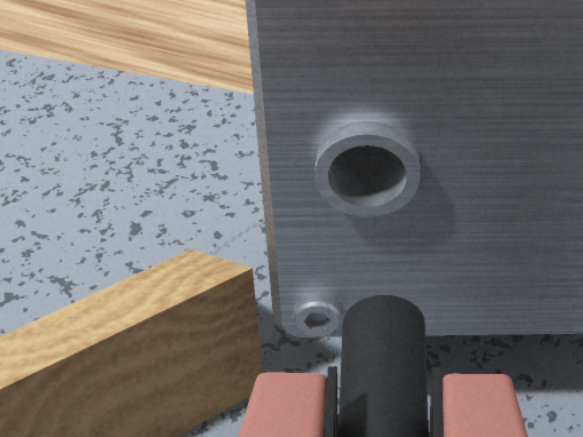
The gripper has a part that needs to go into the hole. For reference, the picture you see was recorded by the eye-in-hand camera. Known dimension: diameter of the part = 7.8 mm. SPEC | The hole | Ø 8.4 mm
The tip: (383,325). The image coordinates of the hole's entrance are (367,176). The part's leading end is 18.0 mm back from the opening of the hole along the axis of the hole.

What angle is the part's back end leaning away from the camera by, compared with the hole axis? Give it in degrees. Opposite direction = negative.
0
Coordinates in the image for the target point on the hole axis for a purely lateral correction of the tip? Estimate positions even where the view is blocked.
(363,299)
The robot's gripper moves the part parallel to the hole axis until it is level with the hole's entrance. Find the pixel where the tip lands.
(385,200)
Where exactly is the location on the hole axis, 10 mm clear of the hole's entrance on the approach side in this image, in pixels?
(365,241)
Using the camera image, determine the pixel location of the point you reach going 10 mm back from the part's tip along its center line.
(383,410)
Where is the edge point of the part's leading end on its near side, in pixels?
(384,294)
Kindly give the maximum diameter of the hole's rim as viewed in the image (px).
78 px
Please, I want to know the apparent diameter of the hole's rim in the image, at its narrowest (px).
61 px
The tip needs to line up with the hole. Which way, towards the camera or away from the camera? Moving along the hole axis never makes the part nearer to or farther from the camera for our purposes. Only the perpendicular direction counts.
towards
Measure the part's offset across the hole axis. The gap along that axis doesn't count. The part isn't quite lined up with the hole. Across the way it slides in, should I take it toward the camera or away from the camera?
toward
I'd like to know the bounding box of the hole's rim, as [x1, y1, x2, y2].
[328, 145, 406, 206]
